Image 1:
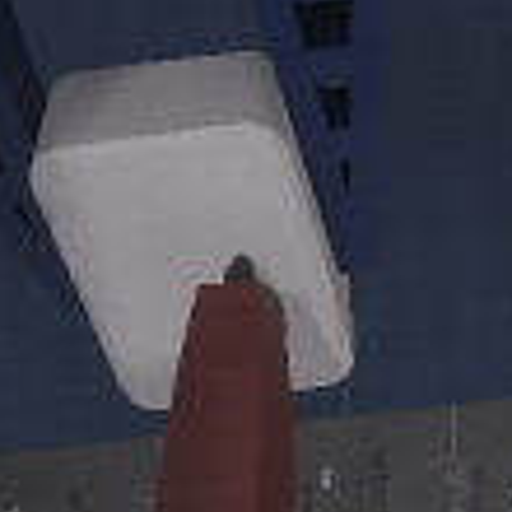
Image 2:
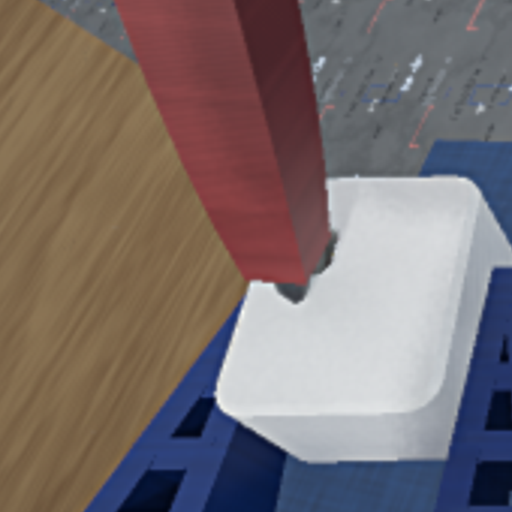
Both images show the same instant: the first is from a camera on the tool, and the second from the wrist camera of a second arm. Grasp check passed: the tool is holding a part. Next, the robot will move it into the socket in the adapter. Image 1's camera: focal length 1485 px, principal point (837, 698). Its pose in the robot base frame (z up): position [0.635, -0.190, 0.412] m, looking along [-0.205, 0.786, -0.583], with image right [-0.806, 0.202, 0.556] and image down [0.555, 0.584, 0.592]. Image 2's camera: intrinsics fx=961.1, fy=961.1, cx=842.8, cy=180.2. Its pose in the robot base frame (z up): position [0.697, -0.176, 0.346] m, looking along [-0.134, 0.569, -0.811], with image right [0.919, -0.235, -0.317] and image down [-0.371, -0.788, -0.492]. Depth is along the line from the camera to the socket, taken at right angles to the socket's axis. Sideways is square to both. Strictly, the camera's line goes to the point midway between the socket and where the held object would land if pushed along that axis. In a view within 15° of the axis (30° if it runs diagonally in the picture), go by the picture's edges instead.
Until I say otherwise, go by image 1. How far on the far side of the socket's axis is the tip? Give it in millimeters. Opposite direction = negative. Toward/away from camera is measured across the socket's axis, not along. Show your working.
Image 1: tip at (245, 264), socket at (265, 311)
Image 2: tip at (299, 294), socket at (318, 249)
Let g be the gap along the axis, d the offset away from image 1's camera, and s the offset to the right in image 1
s ≈ -1.9 mm
In image 1 it looks -4.0 mm out along the axis: 0.52 g + 0.86 d + 0.01 s = -4.0
In image 2 it looks -4.1 mm across the axis (right is positive): 0.9 d - 0.44 s = -4.1
Solving: g = 1.4 mm, d = -5.5 mm
Answer: -5.5
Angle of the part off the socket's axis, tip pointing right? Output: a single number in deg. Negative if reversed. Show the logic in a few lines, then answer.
Tip at (245, 264)
20 mm back along its center line: (233, 448)
If it were straight, that would be at (241, 387)
The difference has a component of 6.6 px left
At about 12.82 px/mm, that's 6.6 / 12.82 = 0.5 mm
Its tail end leans asin(0.5 / 20) = 1° that way, so its tip points right
Answer: 1
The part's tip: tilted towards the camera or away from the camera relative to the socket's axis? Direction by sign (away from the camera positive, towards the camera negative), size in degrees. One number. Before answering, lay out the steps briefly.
Tip at (245, 264)
20 mm back along its center line: (233, 448)
If it were straight, that would be at (241, 387)
The difference has a component of 69.4 px away from the camera
At about 9.86 px/mm, that's 69.4 / 9.86 = 7.0 mm
Its tail end leans asin(7.0 / 20) = 20° that way, so its tip points towards the camera
Answer: -20
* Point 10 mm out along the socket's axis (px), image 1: (264, 370)
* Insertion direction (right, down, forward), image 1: [-0.25, -0.70, 0.67]
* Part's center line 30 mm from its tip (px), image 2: (224, 35)
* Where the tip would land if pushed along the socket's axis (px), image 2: (305, 299)
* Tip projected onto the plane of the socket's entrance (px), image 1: (245, 257)
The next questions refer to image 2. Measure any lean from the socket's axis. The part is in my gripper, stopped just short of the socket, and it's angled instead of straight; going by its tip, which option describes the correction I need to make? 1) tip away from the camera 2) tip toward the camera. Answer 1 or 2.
1
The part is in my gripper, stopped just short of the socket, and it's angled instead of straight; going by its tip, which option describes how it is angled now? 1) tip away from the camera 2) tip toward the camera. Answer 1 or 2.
2
